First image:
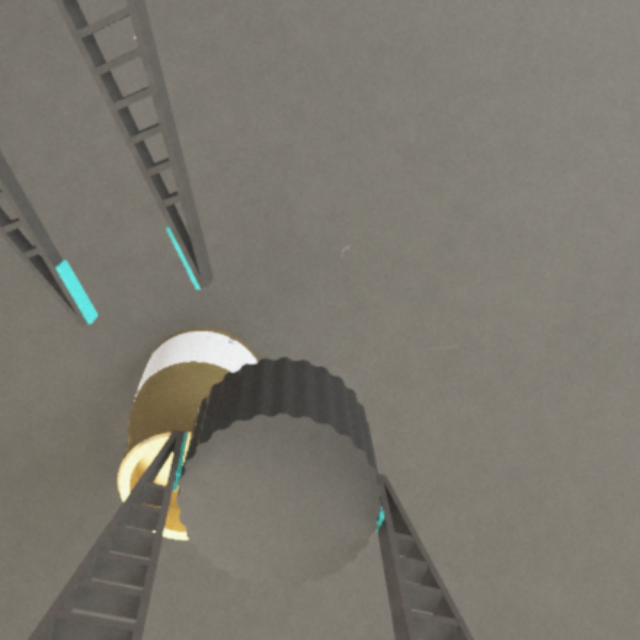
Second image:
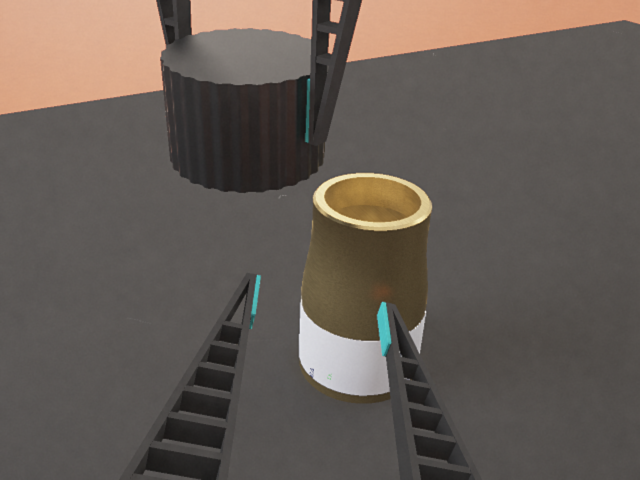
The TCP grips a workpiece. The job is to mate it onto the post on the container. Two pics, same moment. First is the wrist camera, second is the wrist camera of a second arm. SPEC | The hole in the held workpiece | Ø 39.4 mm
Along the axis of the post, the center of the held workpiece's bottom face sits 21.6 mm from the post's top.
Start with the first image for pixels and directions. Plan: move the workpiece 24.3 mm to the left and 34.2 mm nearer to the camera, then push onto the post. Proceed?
No. That move goes the wrong way. Swing the workpiece's rear end 3° further from the camera, pivoting on its leading end. Move the workpiece 24.3 mm to the left and 34.2 mm further from the camera. Then push it straight on.
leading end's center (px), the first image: [281, 438]
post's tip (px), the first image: [183, 489]
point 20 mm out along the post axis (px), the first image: [174, 533]
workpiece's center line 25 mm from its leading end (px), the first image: [279, 494]
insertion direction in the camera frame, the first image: [0.01, -0.48, 0.88]
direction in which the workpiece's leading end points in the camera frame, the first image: [0.02, -0.43, 0.90]
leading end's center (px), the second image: [248, 154]
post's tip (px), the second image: [372, 198]
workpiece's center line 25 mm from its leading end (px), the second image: [245, 69]
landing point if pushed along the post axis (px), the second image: [249, 220]
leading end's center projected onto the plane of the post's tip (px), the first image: [281, 396]
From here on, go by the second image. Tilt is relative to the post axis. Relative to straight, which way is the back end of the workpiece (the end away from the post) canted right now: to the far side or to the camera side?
Camera side
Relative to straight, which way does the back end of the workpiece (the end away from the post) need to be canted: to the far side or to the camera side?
Far side
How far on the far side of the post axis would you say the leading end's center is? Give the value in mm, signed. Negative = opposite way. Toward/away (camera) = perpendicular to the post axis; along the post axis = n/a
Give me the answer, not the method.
-17.8
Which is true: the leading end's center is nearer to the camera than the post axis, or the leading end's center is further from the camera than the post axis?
nearer
